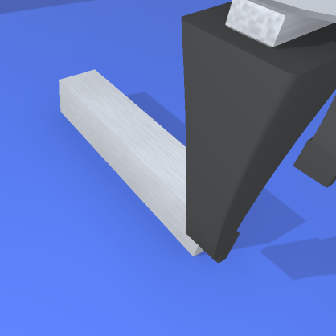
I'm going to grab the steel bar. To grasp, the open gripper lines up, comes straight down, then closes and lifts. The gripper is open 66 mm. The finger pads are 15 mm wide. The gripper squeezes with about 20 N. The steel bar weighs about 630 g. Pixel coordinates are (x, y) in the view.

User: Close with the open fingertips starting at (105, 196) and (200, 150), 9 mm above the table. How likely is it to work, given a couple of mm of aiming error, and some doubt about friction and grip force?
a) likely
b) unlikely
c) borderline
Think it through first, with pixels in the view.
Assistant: Way in: clear.
The fingers overlap it by 15 mm from their tips.
Width at the pads: 26 mm
Once gripped, the pads press on it head-on.
Weight: about 630 g
Center of mass: (135, 147), 18 mm horizontally from the middle of where it's gripped
The pads can hold that.
Answer: a
